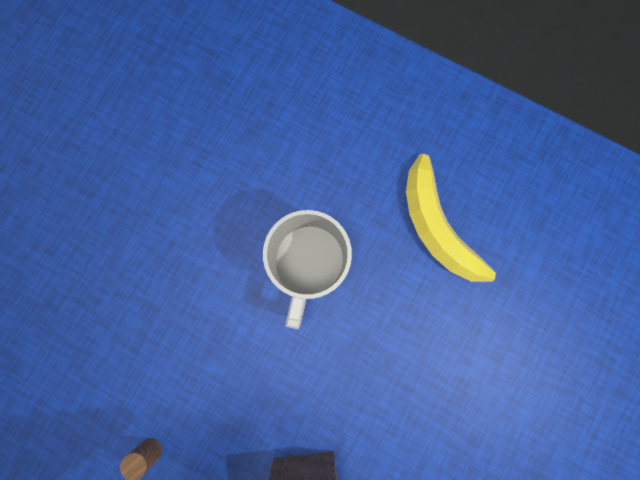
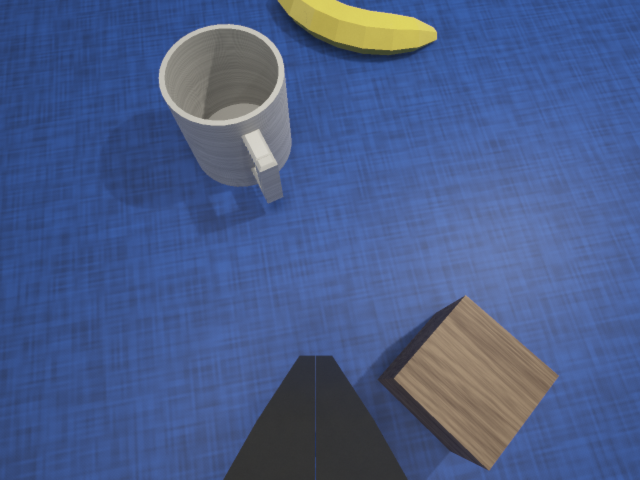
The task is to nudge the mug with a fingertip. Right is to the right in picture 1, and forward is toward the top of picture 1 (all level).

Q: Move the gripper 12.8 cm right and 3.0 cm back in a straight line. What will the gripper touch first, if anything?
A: Nothing
